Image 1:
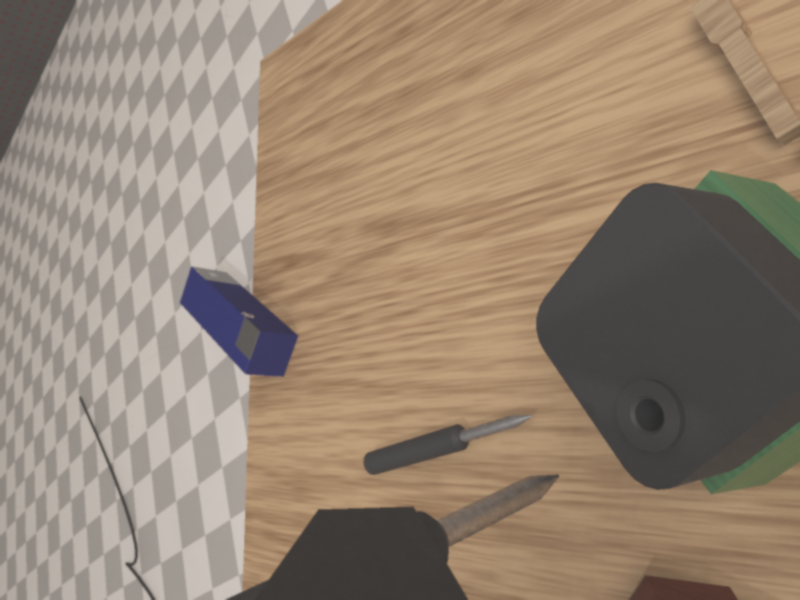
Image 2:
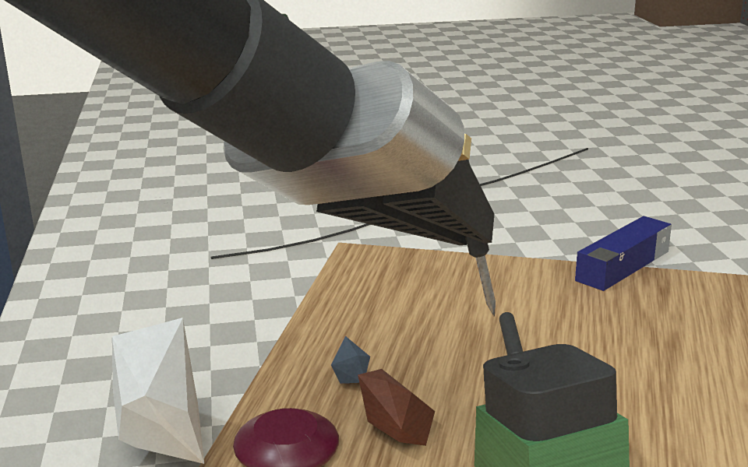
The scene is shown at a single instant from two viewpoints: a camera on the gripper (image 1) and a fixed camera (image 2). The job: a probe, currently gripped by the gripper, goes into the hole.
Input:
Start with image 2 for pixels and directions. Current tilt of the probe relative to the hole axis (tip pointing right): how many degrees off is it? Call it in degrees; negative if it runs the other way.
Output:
9
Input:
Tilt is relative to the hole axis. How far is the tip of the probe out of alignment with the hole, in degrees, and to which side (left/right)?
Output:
9 degrees, right
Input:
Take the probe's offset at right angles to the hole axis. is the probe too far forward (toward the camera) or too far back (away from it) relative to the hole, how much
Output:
too far back, 9.0 mm
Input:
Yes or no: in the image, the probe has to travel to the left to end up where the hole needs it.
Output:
No
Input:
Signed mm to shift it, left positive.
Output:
-9.3 mm
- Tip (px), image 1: (557, 475)
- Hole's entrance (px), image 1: (647, 415)
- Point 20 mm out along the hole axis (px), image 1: (589, 425)
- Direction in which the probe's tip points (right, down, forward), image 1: [0.78, -0.16, 0.61]
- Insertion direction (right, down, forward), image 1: [0.81, 0.00, 0.58]
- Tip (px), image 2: (494, 316)
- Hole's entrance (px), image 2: (514, 361)
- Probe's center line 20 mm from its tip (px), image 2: (486, 281)
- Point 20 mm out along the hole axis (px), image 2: (512, 325)
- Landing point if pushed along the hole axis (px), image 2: (496, 355)
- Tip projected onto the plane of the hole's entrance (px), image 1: (623, 460)
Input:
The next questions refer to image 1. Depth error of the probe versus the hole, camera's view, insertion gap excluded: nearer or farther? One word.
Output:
farther
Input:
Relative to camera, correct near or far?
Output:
Near
